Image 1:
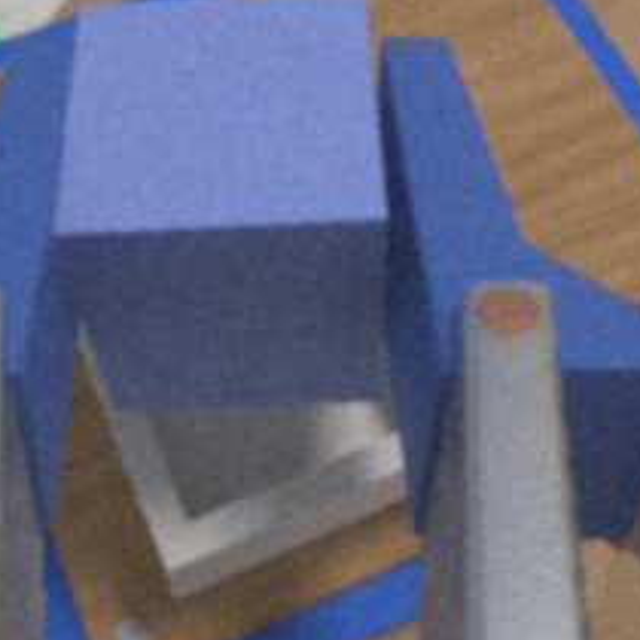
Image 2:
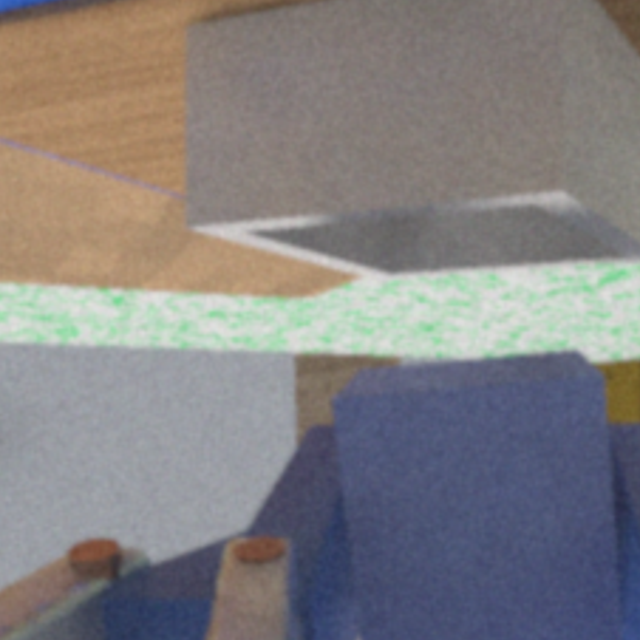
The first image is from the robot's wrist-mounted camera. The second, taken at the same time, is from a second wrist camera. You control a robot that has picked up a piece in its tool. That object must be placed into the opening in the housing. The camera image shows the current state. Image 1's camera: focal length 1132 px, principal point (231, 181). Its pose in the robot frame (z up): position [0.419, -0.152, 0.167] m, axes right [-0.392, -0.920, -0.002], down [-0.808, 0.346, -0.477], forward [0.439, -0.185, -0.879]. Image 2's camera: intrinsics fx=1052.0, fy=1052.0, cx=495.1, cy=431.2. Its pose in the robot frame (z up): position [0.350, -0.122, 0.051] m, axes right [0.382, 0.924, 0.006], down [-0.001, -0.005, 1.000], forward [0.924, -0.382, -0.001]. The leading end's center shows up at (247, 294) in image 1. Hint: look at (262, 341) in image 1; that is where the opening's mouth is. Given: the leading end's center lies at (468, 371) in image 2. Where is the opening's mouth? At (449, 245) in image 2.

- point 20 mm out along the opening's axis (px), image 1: (266, 279)
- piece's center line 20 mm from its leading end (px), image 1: (232, 189)
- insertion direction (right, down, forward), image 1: [0.00, 0.48, 0.88]
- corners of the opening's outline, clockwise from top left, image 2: (240, 231), (536, 204), (629, 257), (390, 274)
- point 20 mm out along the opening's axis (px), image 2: (450, 412)
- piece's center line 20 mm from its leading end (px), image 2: (483, 531)
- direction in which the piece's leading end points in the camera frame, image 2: [-0.09, -0.98, -0.17]
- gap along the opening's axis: 15.0 mm
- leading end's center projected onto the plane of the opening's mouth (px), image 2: (467, 246)
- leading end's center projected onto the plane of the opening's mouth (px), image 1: (246, 339)
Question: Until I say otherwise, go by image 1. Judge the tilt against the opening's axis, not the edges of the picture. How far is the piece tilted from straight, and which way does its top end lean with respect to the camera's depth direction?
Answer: 9.6 degrees, top end away from the camera
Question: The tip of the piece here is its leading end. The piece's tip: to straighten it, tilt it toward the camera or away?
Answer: Away, by 9.6°.
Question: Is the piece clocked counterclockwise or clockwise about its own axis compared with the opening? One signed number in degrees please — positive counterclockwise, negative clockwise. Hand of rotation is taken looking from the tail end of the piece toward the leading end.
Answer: -23.1
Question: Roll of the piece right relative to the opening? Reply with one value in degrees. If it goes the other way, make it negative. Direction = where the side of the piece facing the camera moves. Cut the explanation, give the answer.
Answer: -23.1
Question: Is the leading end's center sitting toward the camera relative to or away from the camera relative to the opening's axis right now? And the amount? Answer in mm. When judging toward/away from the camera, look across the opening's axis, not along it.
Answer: 0.1 mm away
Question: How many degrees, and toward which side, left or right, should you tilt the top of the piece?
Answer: 5.5 degrees, right
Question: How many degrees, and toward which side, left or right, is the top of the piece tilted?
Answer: 5.5 degrees, left
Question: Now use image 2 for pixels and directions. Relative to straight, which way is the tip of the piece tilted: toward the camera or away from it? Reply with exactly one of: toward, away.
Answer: toward
